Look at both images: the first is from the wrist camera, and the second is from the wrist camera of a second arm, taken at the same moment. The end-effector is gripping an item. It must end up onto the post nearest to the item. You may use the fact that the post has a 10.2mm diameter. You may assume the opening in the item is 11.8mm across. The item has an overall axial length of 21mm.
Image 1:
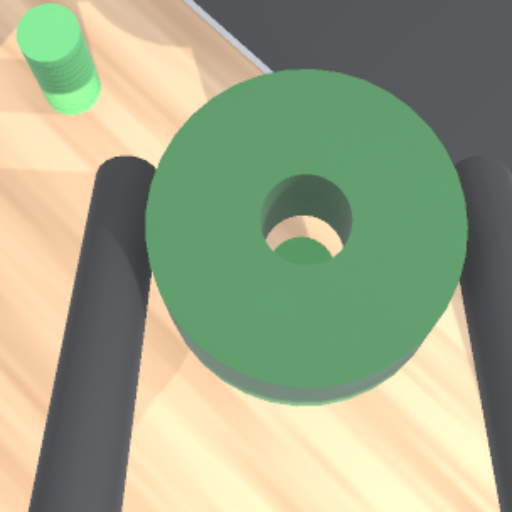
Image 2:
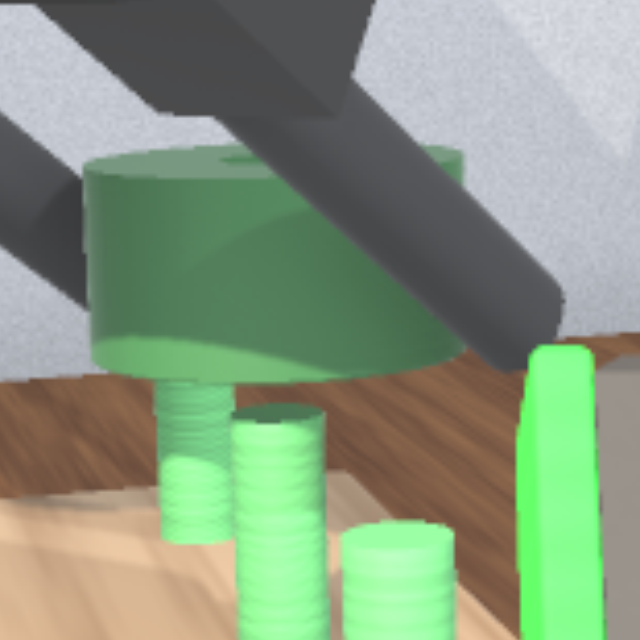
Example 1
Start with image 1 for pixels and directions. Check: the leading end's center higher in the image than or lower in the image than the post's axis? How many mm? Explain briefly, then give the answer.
Leading end at [303, 255], post at [301, 271]
Gap along the axis ≈ 6.6 mm
Pushed straight on, it lands at [301, 264]
Its miss has a component of 6.2 px up in the image
Scale that way ≈ 6.78 px/mm
Offset = 6.2 / 6.78 = 0.9 mm
Answer: higher, 0.9 mm
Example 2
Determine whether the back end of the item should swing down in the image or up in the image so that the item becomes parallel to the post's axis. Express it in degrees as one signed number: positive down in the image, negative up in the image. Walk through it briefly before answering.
Leading end at [303, 255]
20 mm back along its center line: [306, 220]
If it were straight, that would be at [308, 224]
The difference has a component of 3.4 px up in the image
At about 7.74 px/mm, that's 3.4 / 7.74 = 0.4 mm
Its back end leans asin(0.4 / 20) = 1° that way, so its leading end points down in the image
Answer: +1
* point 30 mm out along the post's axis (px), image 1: [308, 225]
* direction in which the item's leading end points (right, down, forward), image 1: [0.00, 0.43, 0.90]
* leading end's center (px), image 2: [279, 351]
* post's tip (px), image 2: [276, 413]
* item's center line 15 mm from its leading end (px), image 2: [274, 214]
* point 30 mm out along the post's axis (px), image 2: [266, 137]
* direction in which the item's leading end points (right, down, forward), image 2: [0.03, 0.99, 0.15]
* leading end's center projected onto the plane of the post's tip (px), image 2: [281, 411]
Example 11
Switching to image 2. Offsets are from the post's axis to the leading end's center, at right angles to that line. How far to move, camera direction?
0.7 mm toward the camera.
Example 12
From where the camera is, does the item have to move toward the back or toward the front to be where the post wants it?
front
